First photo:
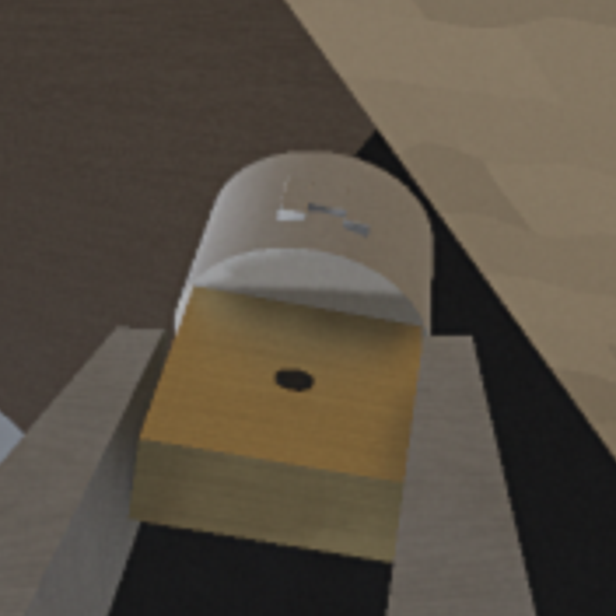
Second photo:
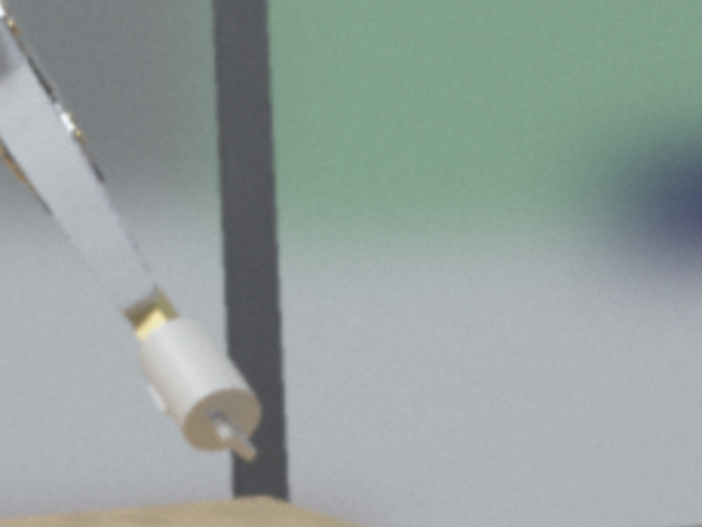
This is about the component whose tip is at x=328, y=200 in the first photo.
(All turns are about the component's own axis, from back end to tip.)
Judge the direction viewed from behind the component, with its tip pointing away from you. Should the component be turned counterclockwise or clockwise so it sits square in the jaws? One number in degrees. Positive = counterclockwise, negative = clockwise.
11

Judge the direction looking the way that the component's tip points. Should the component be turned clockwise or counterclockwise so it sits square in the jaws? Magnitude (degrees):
Counterclockwise, 11°

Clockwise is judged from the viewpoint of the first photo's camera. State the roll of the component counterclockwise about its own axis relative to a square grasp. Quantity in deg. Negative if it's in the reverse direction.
-11

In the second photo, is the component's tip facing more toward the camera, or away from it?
Toward
